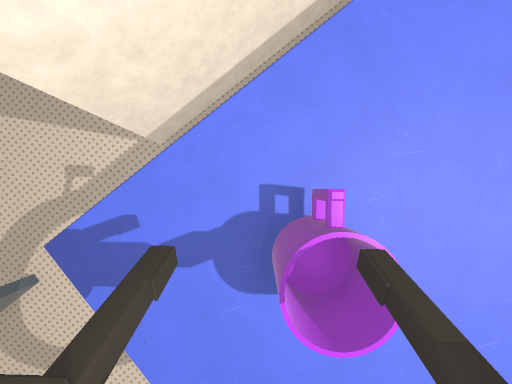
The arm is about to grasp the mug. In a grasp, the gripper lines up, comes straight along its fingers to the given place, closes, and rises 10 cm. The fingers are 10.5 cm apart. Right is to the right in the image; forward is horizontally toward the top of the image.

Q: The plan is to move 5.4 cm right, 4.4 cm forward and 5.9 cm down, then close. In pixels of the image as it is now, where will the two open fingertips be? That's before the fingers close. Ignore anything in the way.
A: [266, 182] and [388, 183]

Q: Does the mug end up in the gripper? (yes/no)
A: yes
